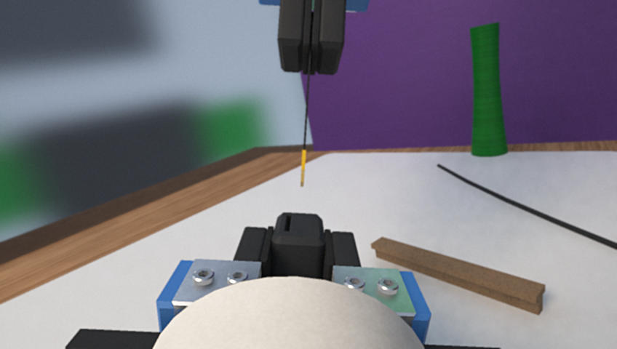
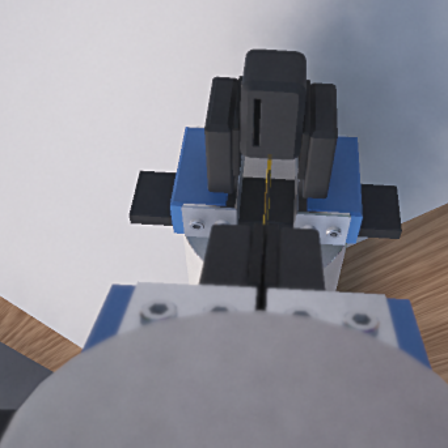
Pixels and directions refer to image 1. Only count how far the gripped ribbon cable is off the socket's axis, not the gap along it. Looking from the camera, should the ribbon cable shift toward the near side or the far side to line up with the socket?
Far side

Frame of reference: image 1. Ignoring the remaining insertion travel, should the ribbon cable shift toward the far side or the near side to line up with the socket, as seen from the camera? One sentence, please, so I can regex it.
It should shift toward the far side.

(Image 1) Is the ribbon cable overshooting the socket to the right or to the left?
right

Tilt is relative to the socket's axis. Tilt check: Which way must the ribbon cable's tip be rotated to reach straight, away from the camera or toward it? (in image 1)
The tip must be rotated 19° away from the camera.

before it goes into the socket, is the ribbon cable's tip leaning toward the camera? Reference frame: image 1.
yes

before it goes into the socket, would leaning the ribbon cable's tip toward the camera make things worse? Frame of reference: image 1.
yes
